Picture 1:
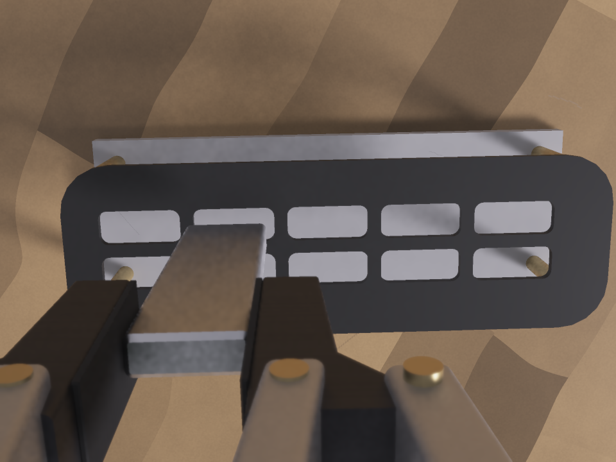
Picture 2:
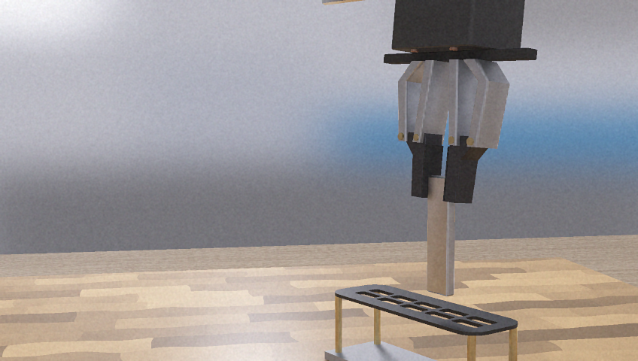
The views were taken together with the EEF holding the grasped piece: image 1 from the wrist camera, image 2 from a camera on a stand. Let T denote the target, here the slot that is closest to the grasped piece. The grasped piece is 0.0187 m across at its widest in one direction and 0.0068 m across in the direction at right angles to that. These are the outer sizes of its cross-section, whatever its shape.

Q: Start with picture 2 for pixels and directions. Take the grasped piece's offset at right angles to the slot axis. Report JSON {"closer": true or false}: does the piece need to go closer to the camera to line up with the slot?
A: {"closer": false}
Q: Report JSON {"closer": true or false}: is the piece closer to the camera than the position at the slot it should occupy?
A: {"closer": true}
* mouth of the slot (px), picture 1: (233, 225)
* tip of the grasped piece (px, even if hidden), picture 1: (226, 237)
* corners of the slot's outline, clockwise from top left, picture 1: (192, 209), (273, 207), (274, 240), (194, 242)
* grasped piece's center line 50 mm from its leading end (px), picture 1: (204, 305)
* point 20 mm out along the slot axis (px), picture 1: (227, 244)
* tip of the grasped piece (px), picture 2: (440, 293)
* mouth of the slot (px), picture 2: (439, 315)
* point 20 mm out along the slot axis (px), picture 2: (439, 283)
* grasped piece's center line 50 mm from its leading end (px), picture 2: (441, 213)
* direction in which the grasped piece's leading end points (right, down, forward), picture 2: [0.00, 1.00, 0.09]
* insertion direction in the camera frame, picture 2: [0.00, 1.00, 0.09]
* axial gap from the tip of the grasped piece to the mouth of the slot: 13.9 mm
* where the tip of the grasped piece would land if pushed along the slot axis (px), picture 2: (440, 315)
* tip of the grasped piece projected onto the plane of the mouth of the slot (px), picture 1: (230, 224)
